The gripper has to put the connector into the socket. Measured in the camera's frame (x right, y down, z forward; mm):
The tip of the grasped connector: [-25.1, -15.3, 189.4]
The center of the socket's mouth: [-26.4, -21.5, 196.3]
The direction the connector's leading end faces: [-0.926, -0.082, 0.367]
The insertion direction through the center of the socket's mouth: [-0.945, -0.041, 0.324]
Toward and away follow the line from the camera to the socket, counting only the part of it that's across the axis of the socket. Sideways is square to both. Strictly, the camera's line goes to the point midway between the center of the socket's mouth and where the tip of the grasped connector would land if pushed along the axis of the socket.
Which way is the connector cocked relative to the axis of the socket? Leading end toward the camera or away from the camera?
away
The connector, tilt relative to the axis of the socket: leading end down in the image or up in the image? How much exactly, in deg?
up, 2°
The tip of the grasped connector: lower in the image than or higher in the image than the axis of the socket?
lower
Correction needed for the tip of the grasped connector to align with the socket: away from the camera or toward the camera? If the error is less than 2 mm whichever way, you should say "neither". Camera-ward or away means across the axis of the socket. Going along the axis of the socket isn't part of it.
away
